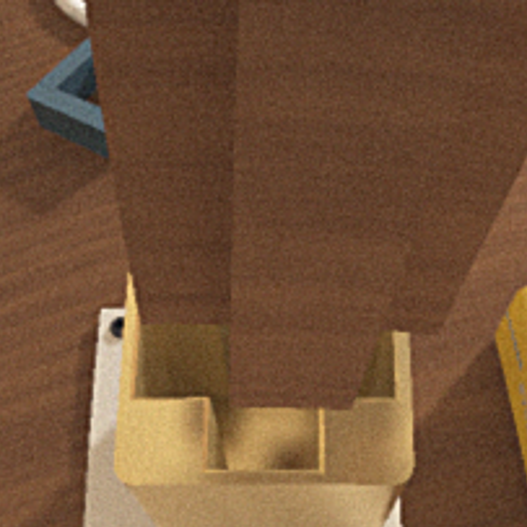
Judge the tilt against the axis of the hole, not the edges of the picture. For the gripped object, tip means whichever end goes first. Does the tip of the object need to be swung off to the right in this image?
Yes.
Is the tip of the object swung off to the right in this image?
No.
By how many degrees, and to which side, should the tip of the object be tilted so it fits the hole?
5° to the right
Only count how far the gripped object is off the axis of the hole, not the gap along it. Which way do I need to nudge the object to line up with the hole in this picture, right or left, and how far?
Left, 4.0 mm
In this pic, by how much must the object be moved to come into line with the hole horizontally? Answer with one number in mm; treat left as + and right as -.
+4.0 mm
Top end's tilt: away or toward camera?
away
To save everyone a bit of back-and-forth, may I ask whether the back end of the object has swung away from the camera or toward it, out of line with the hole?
Away
